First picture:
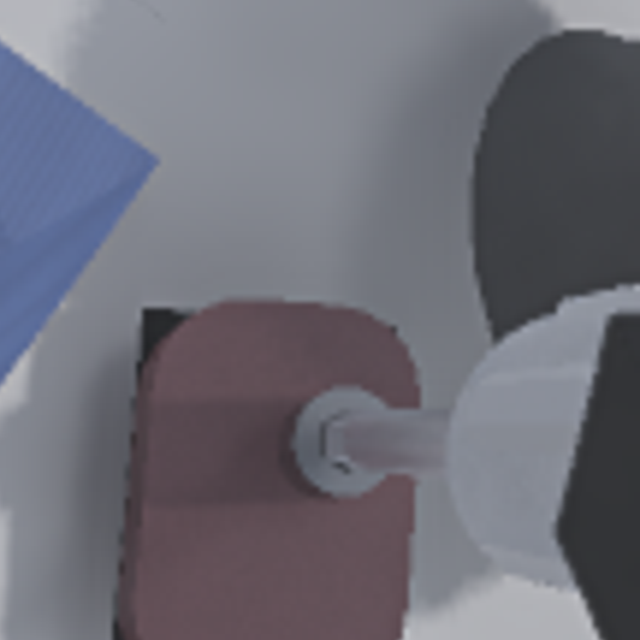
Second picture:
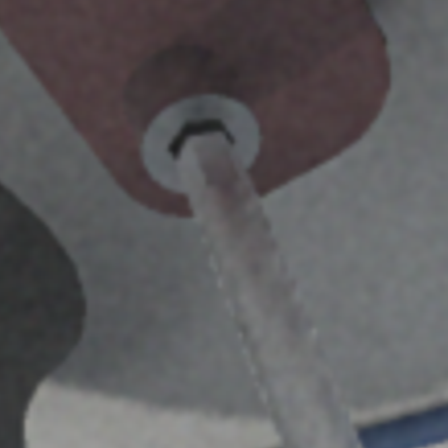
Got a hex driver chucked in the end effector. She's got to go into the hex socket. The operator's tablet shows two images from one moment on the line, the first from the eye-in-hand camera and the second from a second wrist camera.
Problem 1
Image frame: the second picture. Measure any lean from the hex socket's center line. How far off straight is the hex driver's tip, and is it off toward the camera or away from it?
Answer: 7°, away from the camera
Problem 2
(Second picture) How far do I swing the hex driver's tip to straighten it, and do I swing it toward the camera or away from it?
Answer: 7°, toward the camera
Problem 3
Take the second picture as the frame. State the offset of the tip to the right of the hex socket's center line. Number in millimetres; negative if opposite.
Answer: 0.0
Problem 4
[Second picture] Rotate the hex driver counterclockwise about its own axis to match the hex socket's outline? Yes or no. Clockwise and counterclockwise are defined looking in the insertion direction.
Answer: no
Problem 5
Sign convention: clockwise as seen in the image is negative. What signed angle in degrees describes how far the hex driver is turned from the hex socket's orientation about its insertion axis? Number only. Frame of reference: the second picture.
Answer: 7
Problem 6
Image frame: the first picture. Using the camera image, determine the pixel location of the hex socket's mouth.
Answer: (346, 441)
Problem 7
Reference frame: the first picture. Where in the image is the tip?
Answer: (350, 438)
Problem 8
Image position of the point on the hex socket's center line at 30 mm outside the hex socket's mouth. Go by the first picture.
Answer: (424, 412)
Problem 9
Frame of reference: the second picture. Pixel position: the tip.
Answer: (206, 156)
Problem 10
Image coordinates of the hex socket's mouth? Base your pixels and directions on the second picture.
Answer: (201, 145)
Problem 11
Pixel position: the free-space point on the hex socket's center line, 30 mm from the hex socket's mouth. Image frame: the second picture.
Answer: (279, 336)
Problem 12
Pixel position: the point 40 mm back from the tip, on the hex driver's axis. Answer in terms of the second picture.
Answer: (298, 388)
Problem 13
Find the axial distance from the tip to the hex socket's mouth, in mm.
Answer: 1.7 mm
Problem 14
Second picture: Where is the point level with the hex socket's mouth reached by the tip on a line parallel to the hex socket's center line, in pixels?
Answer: (202, 146)
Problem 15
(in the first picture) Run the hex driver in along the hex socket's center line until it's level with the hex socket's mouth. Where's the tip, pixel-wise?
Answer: (346, 439)
